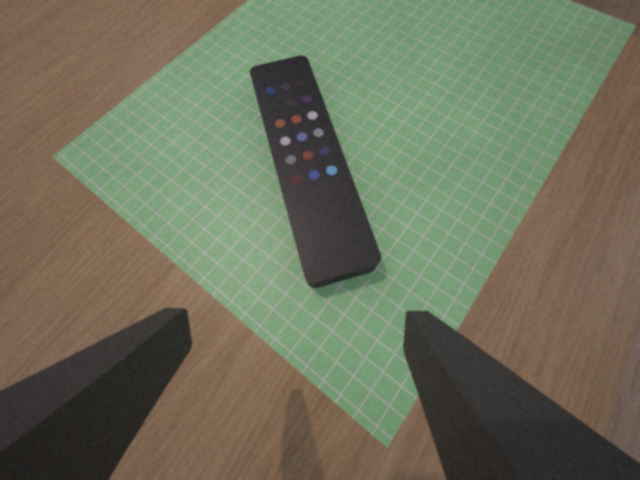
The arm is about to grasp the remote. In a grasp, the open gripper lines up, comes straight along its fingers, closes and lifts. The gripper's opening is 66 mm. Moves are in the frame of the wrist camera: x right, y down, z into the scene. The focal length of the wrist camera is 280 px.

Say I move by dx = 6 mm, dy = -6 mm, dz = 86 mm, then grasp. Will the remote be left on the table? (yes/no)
yes

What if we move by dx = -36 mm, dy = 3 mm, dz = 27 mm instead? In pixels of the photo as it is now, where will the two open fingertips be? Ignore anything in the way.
[132, 314] and [294, 316]

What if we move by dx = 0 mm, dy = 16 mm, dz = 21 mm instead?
[215, 351] and [387, 354]
